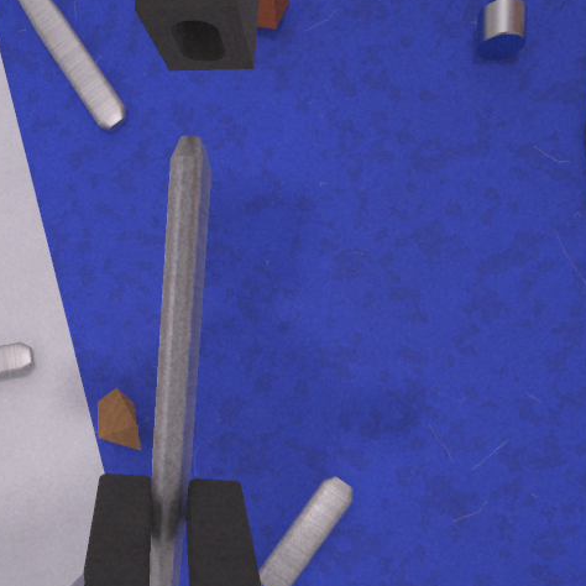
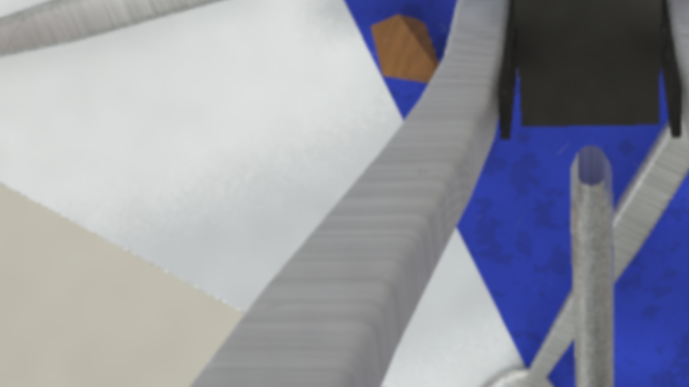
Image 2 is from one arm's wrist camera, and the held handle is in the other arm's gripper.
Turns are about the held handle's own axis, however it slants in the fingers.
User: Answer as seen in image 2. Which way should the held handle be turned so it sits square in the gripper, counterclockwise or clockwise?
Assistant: Counterclockwise
